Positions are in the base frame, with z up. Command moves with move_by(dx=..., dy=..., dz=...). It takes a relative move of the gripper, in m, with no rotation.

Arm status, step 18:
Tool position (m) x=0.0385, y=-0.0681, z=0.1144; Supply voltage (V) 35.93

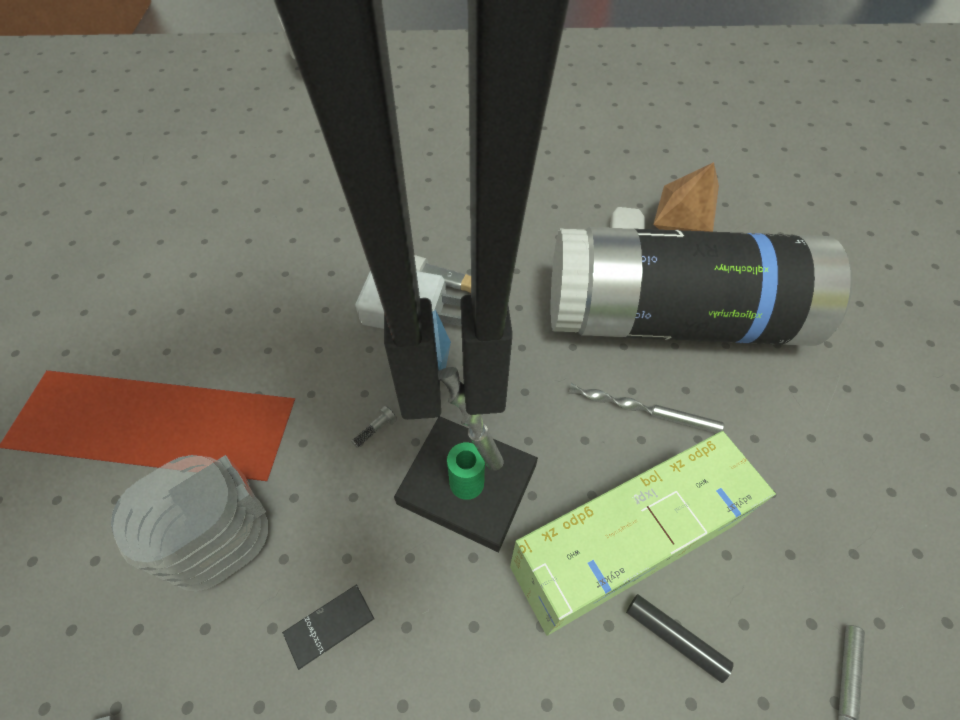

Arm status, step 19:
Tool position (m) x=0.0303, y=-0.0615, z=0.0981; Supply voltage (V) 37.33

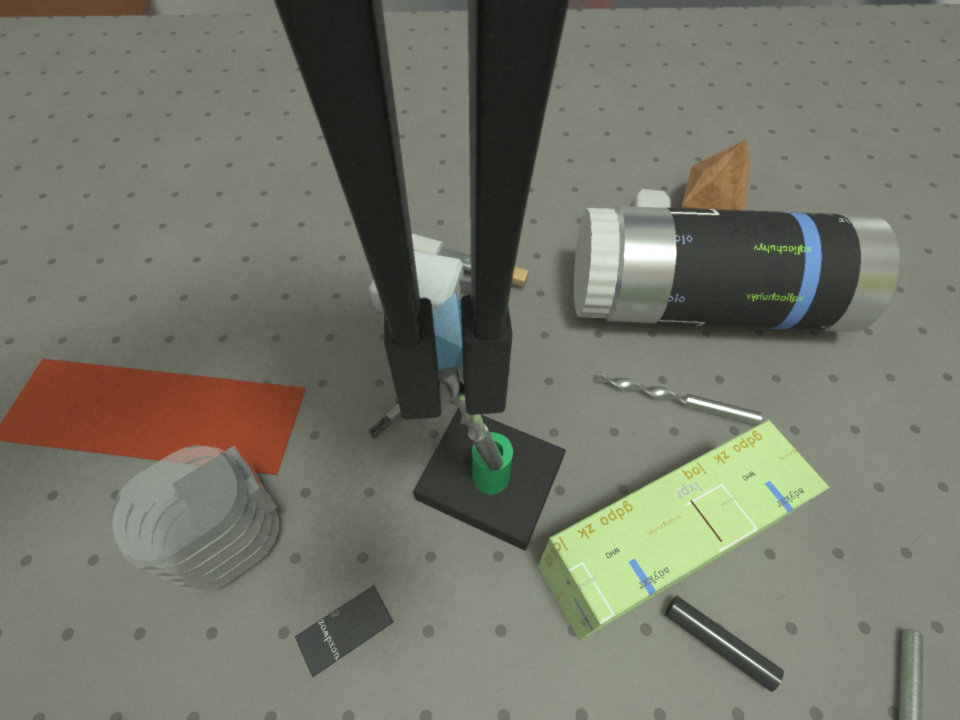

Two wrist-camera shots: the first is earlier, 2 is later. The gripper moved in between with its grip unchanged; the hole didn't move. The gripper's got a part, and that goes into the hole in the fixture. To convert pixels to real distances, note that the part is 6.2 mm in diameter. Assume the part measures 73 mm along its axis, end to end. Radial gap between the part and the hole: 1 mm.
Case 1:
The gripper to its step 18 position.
move_by(dx=0.0082, dy=-0.0066, dz=0.0163)
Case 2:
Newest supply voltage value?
37.33 V
